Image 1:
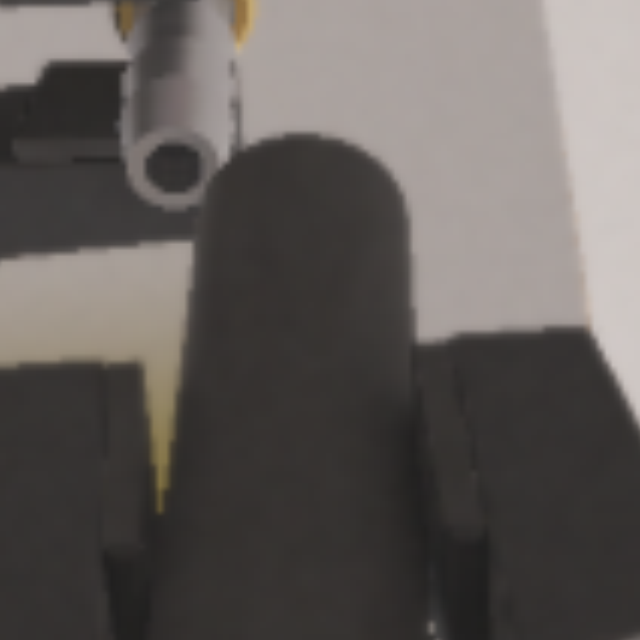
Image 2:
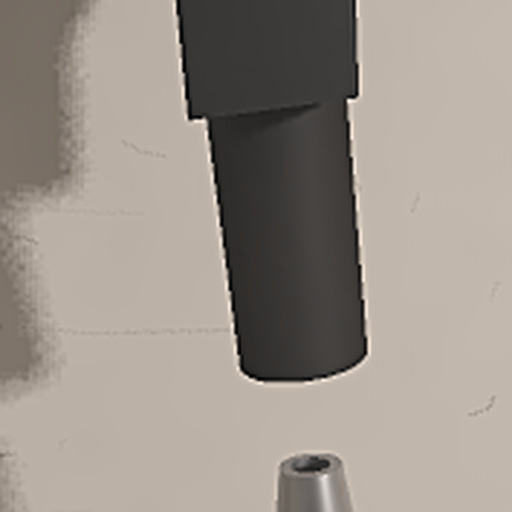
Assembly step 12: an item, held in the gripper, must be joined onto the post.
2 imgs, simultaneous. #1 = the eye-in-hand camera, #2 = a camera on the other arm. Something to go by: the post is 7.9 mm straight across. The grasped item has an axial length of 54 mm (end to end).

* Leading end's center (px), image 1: [302, 223]
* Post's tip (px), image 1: [174, 168]
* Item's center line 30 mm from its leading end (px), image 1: [293, 508]
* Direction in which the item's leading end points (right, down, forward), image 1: [0.19, -0.45, 0.87]
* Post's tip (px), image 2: [310, 464]
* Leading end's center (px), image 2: [303, 361]
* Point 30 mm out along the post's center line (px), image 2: [283, 148]
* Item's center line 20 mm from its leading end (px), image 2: [281, 161]
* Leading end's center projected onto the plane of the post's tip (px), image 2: [309, 435]
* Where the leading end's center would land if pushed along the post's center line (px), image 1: [300, 161]

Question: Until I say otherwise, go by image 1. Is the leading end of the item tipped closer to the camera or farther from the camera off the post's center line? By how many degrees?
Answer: Farther, 1.1°

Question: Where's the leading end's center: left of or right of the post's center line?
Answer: Right

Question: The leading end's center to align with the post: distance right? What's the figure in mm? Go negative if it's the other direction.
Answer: -8.3

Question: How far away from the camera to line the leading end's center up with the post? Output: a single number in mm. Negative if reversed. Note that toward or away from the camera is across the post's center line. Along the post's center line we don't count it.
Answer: 0.5

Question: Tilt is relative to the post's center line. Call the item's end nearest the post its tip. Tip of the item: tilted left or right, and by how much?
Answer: Right by 2.2°

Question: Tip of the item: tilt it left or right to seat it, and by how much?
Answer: Left by 2.2°

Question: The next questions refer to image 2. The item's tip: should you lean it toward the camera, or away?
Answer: toward

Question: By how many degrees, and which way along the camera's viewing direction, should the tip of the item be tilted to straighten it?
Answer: 2.1° toward the camera
